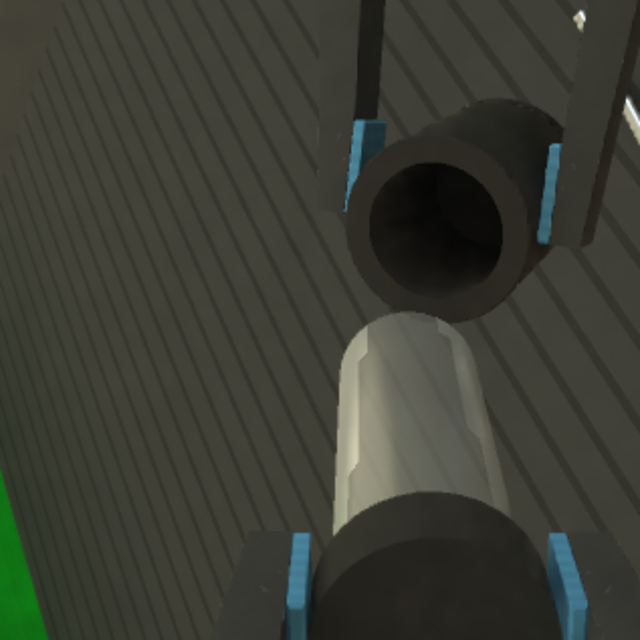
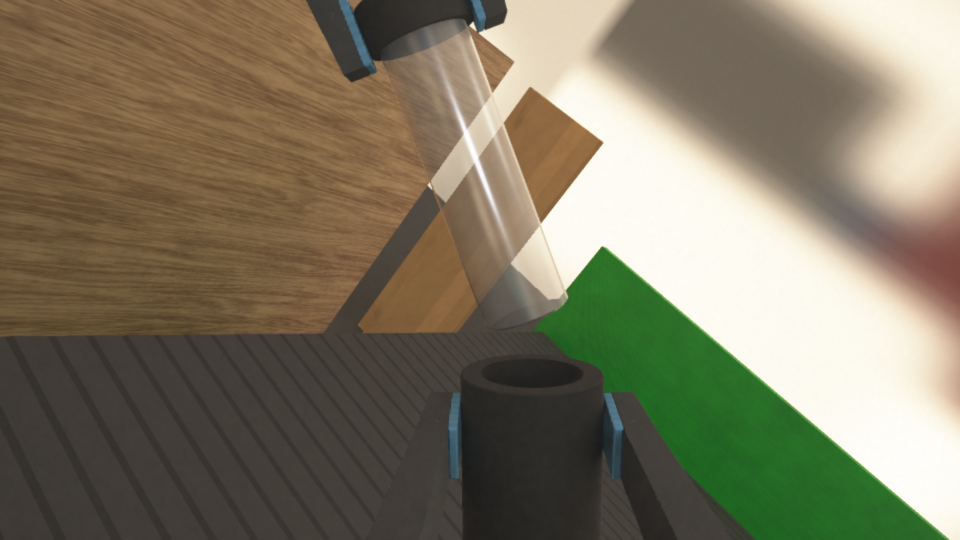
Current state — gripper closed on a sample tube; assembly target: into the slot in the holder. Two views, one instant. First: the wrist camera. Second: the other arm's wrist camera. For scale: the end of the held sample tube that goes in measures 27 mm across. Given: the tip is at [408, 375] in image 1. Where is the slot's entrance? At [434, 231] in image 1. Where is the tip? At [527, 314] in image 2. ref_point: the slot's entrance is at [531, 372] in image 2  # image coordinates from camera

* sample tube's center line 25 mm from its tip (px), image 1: [412, 423]
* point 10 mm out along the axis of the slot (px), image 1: [419, 243]
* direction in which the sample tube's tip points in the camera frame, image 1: [0.02, -0.28, 0.96]
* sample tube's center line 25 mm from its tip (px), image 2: [499, 239]
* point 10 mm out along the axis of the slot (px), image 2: [531, 336]
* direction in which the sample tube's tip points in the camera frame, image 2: [0.36, 0.92, 0.13]
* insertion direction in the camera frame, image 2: [0.01, 0.99, 0.13]
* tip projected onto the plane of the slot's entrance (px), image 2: [527, 347]
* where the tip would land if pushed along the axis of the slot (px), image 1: [424, 358]
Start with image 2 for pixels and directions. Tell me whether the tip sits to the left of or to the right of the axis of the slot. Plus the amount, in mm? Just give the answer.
1.2 mm left
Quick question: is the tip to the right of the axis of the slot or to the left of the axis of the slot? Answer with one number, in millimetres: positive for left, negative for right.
1.2
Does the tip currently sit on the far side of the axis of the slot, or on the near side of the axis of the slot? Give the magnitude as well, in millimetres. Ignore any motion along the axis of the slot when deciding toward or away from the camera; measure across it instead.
27.1 mm to the far side
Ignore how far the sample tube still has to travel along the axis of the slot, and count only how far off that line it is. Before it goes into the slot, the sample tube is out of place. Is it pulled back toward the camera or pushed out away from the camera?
Pushed out
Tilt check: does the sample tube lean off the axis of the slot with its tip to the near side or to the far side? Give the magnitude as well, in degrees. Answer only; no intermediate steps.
2° to the far side
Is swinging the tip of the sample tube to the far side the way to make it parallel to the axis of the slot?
no
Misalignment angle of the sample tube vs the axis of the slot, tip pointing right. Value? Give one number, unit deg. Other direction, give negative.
20
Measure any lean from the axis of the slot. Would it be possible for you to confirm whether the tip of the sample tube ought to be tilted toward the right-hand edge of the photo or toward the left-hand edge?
It ought to be tilted toward the left-hand edge.
